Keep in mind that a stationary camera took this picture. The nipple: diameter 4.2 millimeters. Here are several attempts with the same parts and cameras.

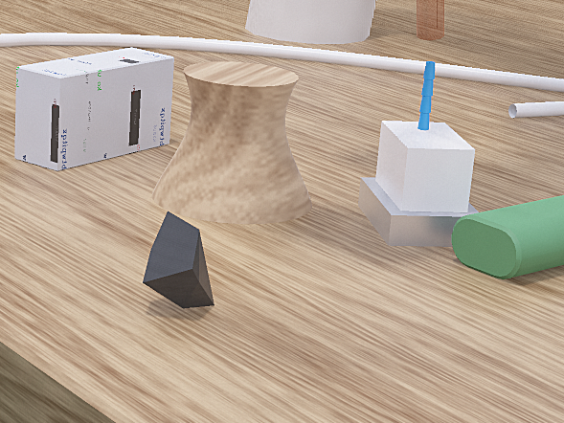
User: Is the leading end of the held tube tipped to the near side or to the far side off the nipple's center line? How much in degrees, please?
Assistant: Far side, 9 degrees
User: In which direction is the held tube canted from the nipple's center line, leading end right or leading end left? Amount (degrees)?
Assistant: Right, 6 degrees

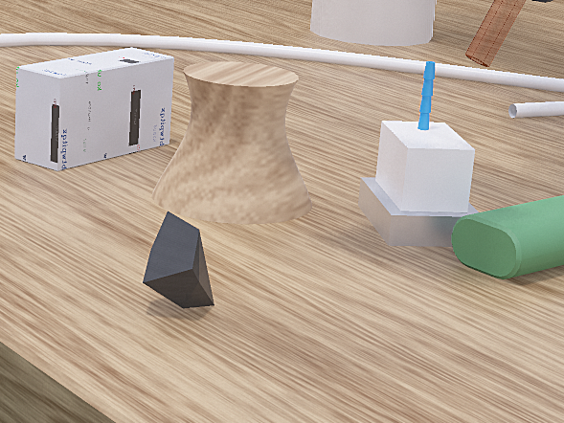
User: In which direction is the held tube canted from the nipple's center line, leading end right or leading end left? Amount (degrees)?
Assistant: Left, 22 degrees

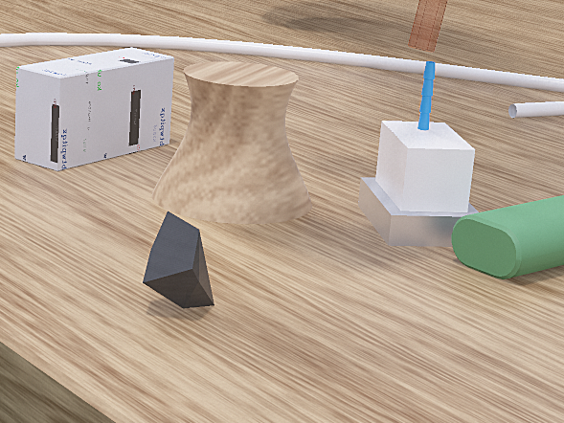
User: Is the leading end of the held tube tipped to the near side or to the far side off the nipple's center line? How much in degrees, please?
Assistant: Near side, 14 degrees
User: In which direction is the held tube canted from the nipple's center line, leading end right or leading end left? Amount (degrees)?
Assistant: Left, 8 degrees

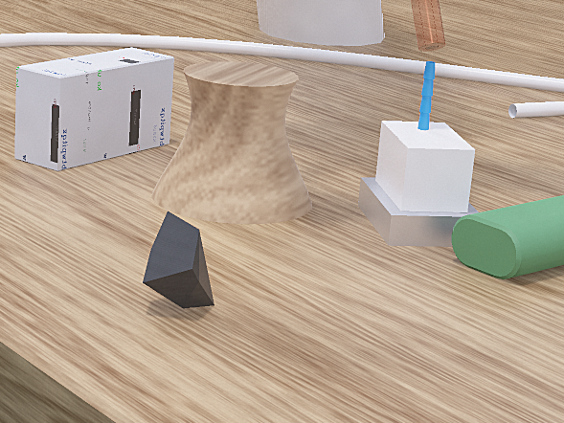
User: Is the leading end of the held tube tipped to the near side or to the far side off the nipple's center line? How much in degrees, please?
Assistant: Near side, 25 degrees
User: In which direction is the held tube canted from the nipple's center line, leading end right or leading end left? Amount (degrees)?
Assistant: Right, 15 degrees

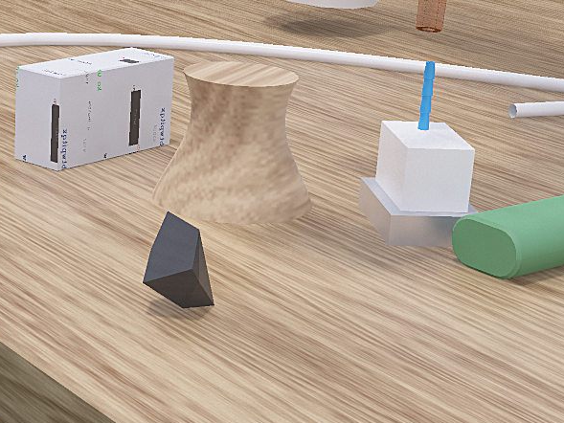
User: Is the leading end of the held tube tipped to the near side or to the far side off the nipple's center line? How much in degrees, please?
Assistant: Far side, 1 degree
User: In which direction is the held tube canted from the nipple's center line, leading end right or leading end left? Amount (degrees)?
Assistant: Left, 2 degrees

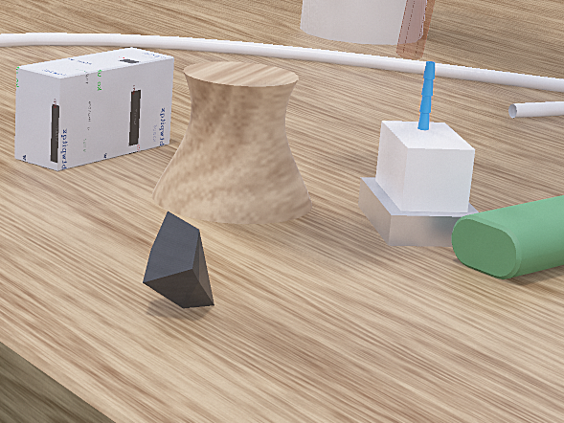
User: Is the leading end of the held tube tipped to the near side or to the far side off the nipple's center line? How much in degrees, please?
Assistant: Far side, 12 degrees
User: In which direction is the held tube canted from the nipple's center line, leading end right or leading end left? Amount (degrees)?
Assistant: Left, 6 degrees

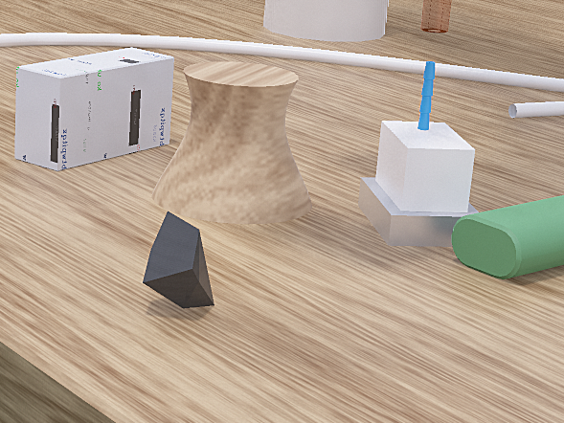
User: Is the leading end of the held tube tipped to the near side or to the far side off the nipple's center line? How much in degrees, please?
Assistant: 0 degrees
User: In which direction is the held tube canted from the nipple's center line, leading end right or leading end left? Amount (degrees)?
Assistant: 0 degrees

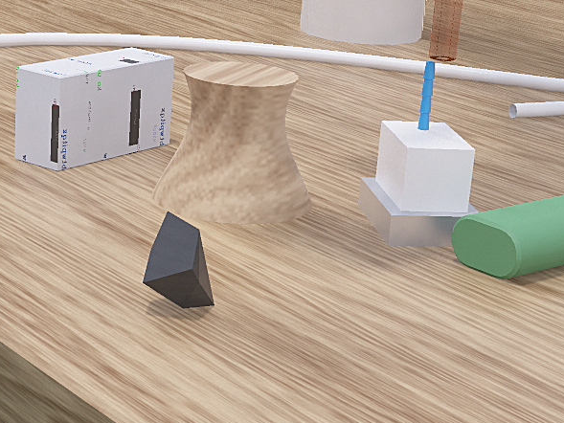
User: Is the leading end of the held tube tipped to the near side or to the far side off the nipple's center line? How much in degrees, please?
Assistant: 0 degrees
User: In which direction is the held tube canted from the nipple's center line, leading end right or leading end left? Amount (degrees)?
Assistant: 0 degrees
